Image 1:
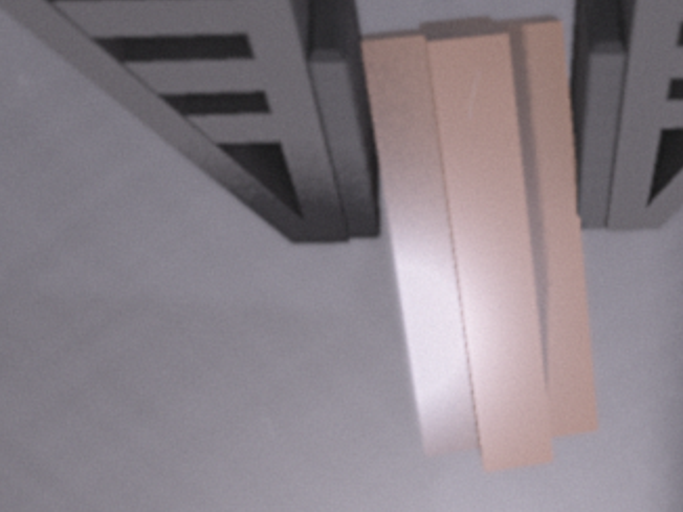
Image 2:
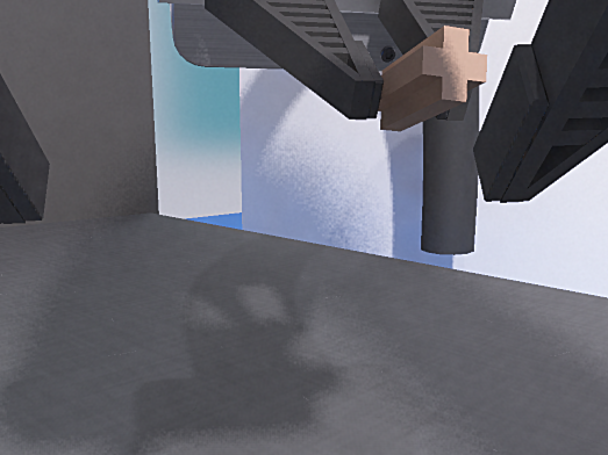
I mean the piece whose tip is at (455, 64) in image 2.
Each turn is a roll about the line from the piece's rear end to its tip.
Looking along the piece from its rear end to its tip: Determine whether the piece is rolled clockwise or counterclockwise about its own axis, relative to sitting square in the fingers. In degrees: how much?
4 degrees counterclockwise
